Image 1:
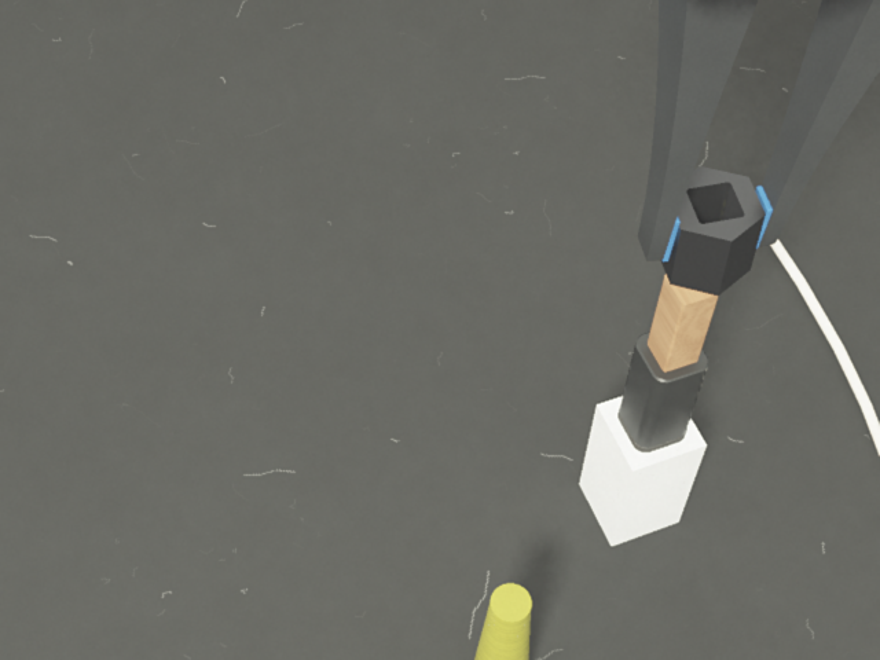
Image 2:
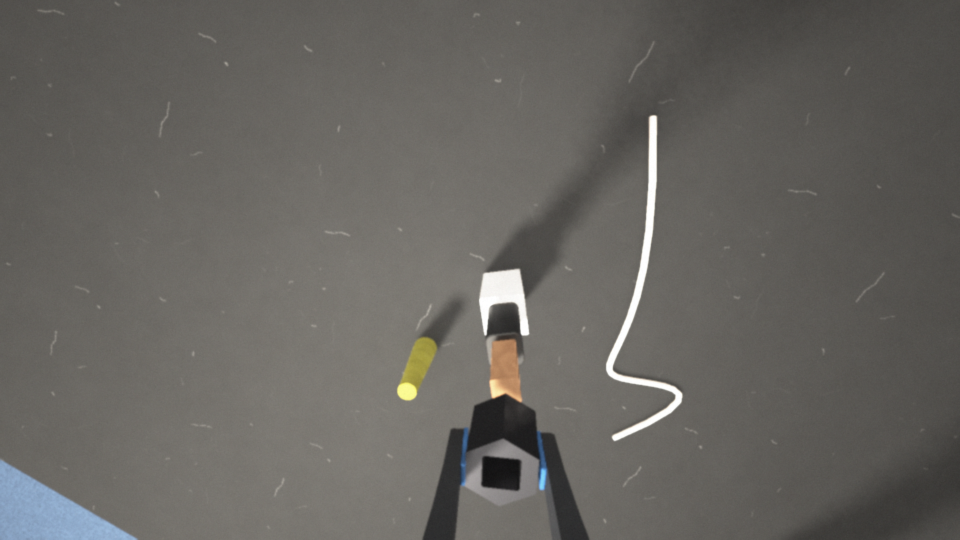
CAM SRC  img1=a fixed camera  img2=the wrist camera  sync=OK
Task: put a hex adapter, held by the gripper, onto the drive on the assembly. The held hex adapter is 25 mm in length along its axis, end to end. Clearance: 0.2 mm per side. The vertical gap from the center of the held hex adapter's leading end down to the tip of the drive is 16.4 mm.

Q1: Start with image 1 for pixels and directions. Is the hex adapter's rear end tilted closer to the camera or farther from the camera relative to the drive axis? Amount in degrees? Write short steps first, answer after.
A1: If it were straight, the hex adapter would be seen about 40° from end-on
It's seen about 39° from end-on
Its rear end leans 40 - 39 = 1° closer to the camera, so its leading end points farther from the camera
Answer: 1 degree closer
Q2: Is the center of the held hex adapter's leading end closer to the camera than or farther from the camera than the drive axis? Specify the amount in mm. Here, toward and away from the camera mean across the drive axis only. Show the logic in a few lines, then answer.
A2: Image 1: leading end at [702, 259], drive at [692, 284]
Image 2: leading end at [503, 422], drive at [505, 391]
Let g be the gap along the axis, d the offset away from image 1's camera, and s the offset to the right in image 1
s ≈ 0.9 mm
In image 1 it looks 7.8 mm out along the axis: 0.63 g + 0.78 d = 7.8
In image 2 it looks 12.0 mm out along the axis: 0.57 g - 0.68 d + 0.47 s = 12.0
Solving: g = 16.4 mm, d = -3.3 mm
Answer: 3.3 mm closer
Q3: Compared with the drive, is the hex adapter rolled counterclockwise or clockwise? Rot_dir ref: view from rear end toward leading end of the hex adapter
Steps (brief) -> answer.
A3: Across its leading end, its midline runs from [662, 266] to [742, 252]
Matched to the drive, that would run from [665, 272] to [739, 246]
So it's rolled about 10° clockwise
Answer: Clockwise
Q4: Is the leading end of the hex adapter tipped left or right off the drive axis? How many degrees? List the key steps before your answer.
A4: Leading end at [702, 259]
20 mm back along its center line: [712, 214]
If it were straight, that would be at [715, 214]
The difference has a component of 3.0 px left
At about 3.63 px/mm, that's 3.0 / 3.63 = 0.8 mm
Its rear end leans asin(0.8 / 20) = 2° that way, so its leading end points right
Answer: 2 degrees right
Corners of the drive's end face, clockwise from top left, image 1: [663, 274], [700, 263], [720, 294], [683, 305]
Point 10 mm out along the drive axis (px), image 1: [697, 263]
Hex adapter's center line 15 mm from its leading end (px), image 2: [502, 450]
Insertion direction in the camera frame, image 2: [0.06, -0.28, 0.96]
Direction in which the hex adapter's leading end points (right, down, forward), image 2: [0.10, -0.27, 0.96]
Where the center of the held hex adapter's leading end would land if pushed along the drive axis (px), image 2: [503, 397]
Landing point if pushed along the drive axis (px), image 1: [692, 293]
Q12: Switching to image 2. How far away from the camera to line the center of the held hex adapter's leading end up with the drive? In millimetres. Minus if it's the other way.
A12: -3.2
